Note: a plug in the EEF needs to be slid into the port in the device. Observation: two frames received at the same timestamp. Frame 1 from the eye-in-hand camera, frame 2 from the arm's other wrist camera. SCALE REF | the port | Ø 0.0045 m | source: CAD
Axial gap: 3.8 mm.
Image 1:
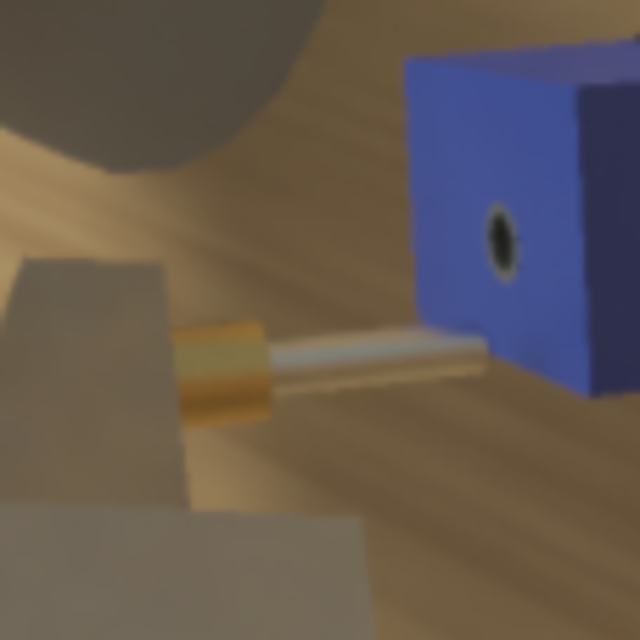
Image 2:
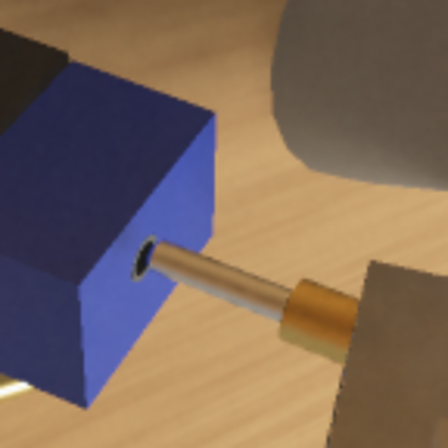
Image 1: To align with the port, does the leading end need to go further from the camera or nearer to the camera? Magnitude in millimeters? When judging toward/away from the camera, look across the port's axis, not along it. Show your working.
Image 1: leading end at (484, 345), port at (502, 243)
Image 2: leading end at (153, 253), port at (144, 258)
Let g be the gap along the axis, d the offset away from image 1's camera, and s the offset downward in image 1
s ≈ 7.6 mm
In image 1 it looks 2.3 mm out along the axis: 0.92 g + 0.4 d - 0.01 s = 2.3
In image 2 it looks -0.9 mm across the axis (down is positive): -0.9 d - 0.44 s = -0.9
Solving: g = 3.8 mm, d = -2.7 mm
Answer: further, 2.7 mm
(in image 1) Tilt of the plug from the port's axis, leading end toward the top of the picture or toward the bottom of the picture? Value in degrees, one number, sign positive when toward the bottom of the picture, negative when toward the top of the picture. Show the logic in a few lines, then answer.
Leading end at (484, 345)
20 mm back along its center line: (231, 372)
If it were straight, that would be at (231, 374)
The difference has a component of 2.3 px toward the top of the picture
At about 13.83 px/mm, that's 2.3 / 13.83 = 0.2 mm
Its tail end leans asin(0.2 / 20) = 1° that way, so its leading end points toward the bottom of the picture
Answer: 1
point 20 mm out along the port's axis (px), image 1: (256, 268)
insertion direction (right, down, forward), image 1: [0.97, -0.07, 0.24]
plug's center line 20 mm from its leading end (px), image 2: (309, 315)
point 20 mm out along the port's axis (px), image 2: (292, 316)
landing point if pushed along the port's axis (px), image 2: (125, 242)
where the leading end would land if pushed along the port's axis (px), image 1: (530, 340)
